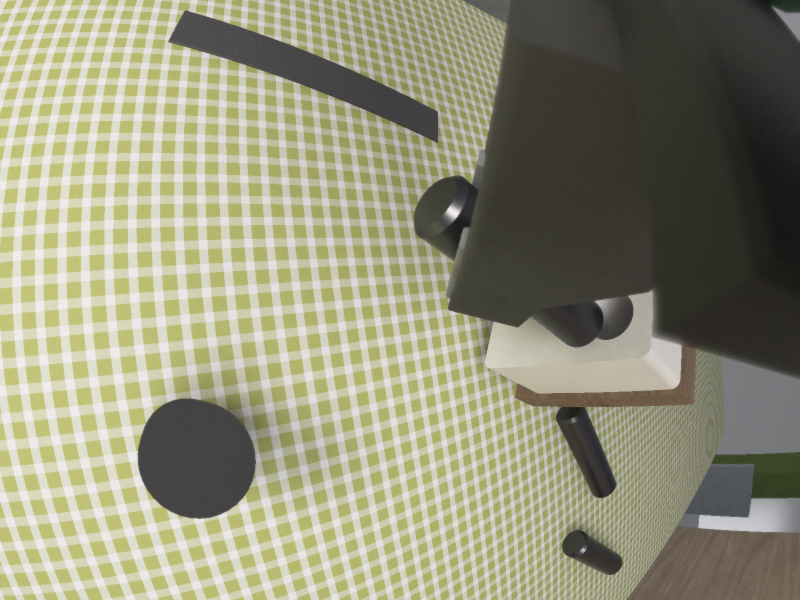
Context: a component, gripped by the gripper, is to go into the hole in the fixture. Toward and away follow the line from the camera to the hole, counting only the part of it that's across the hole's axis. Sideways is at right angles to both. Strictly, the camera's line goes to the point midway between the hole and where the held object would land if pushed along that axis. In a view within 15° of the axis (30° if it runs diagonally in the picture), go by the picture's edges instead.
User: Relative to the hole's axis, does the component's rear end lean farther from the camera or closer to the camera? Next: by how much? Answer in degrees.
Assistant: closer, 3.1 deg
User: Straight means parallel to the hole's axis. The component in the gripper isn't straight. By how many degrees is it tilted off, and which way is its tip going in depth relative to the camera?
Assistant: 3.1°, tip away from the camera
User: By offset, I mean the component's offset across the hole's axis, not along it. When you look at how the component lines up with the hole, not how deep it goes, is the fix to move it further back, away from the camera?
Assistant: No
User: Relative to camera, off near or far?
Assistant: Far
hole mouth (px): (610, 315)
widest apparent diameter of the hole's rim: 52 px
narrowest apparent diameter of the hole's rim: 41 px
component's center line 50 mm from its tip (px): (507, 260)
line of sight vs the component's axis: 35.2 deg
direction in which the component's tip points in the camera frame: [0.75, 0.42, 0.52]
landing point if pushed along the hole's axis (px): (588, 329)
